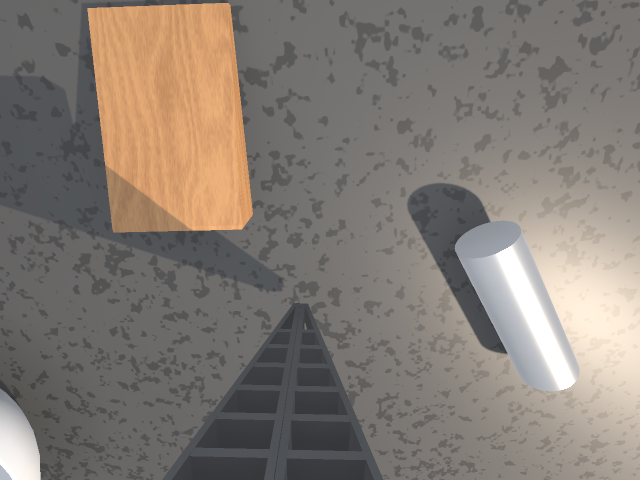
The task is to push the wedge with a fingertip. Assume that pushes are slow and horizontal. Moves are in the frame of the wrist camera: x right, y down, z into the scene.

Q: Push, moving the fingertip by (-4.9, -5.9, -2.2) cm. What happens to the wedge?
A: It slides along with almost no turn.
